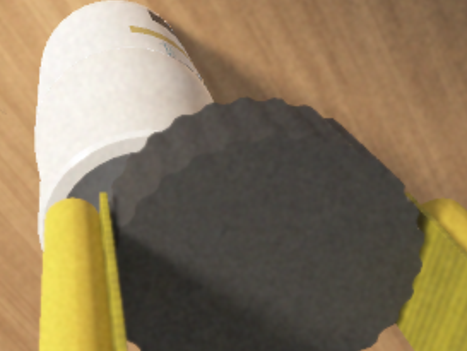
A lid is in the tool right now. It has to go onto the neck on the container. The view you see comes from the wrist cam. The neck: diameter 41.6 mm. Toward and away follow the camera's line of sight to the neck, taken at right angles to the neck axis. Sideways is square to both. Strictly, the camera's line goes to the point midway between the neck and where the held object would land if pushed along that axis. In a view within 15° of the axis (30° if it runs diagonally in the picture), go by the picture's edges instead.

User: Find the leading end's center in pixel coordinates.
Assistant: [238, 225]

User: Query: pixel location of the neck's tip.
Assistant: [146, 229]

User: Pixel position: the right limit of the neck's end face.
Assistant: [248, 198]

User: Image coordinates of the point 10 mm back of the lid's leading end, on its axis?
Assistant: [254, 259]

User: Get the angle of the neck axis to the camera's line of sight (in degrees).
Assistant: 35 degrees

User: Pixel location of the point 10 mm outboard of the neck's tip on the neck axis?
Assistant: [153, 261]

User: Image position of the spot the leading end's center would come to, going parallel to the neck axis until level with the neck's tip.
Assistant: [224, 196]

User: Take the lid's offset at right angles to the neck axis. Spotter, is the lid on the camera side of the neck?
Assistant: Yes

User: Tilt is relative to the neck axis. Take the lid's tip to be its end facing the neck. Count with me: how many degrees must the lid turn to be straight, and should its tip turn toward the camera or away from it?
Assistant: 3 degrees, toward the camera.

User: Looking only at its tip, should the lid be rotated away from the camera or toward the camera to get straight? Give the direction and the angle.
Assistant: Toward the camera, 3°
